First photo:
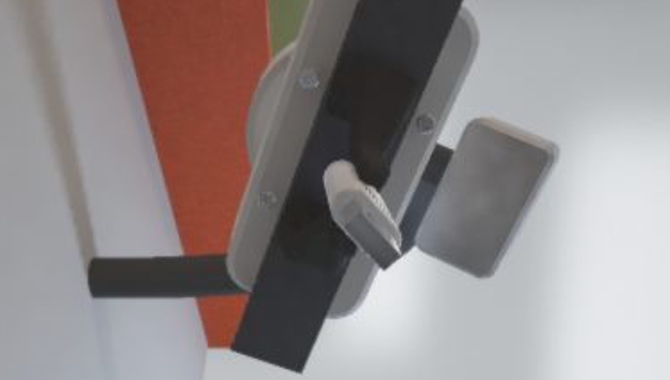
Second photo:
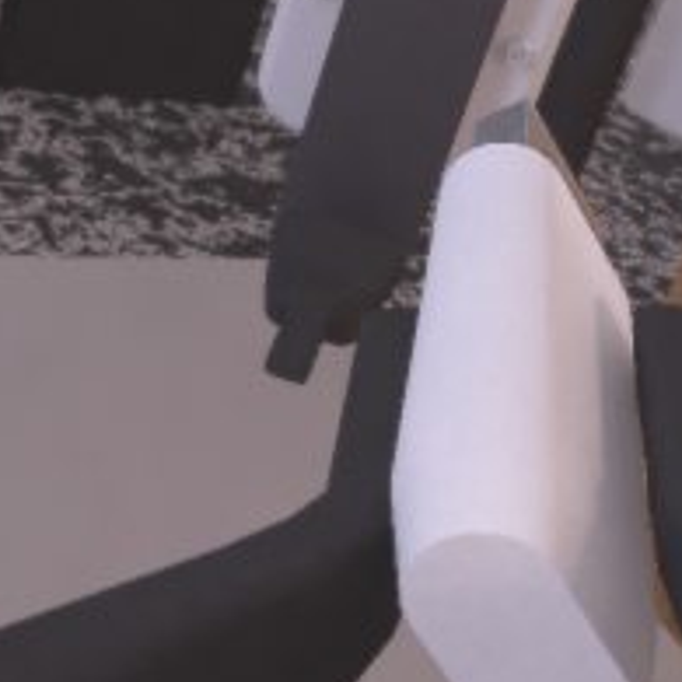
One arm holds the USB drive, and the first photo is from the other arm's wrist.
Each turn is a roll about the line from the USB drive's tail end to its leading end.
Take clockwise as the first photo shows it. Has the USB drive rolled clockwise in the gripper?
Yes
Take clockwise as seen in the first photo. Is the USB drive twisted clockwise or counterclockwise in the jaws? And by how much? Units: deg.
Clockwise, 26.7 degrees
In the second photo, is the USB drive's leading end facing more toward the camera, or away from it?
Away
